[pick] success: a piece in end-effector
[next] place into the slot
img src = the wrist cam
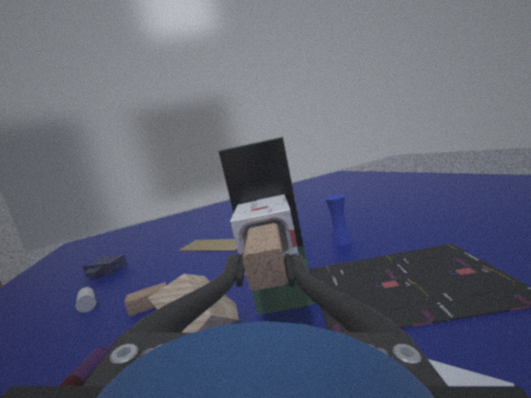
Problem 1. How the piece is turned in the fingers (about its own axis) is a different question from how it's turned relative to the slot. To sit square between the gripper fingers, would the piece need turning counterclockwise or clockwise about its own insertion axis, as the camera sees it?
Clockwise
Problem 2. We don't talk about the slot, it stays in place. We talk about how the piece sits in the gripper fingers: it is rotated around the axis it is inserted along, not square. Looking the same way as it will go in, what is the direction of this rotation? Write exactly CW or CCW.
CCW
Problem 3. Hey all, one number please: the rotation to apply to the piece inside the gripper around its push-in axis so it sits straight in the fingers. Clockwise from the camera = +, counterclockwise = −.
11.9°
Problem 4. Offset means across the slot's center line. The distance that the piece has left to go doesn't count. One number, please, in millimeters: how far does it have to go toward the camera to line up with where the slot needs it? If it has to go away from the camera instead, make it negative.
-2.3 mm
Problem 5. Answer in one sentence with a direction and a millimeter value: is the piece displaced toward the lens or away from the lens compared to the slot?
It is displaced 2.3 mm toward the lens.
